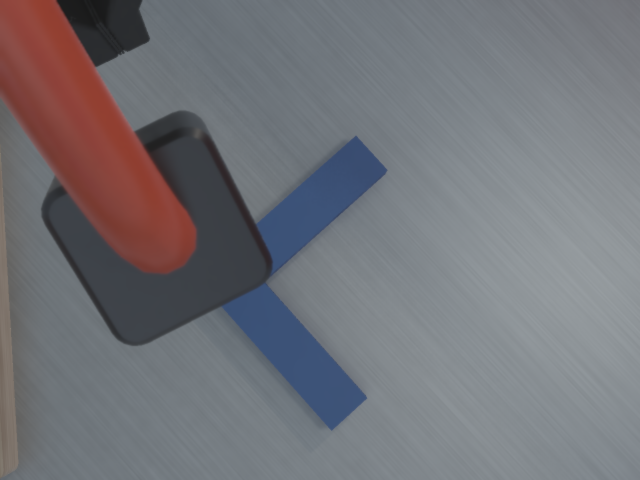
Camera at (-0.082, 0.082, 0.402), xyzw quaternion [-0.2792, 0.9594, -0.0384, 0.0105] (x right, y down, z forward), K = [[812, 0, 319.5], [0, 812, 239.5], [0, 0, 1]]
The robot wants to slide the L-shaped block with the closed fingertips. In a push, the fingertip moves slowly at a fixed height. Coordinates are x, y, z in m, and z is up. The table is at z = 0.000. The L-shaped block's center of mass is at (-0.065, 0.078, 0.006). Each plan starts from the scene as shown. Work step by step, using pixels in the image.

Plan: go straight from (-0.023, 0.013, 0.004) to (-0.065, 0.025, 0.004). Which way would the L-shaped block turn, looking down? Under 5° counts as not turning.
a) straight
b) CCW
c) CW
Center of mass: (294, 278)
Path: (293, 121) to (352, 186)
Looking along the push, its line passes 0.051 m left of the center of mass.
Pushing on the left turns it clockwise.
Answer: c

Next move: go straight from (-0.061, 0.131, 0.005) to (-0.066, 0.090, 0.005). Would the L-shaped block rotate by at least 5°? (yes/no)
Center of mass: (294, 278)
Path: (228, 367) to (282, 300)
Looking along the push, its line passes 0.002 m right of the center of mass.
That leaves almost no lever to turn it.
Answer: no
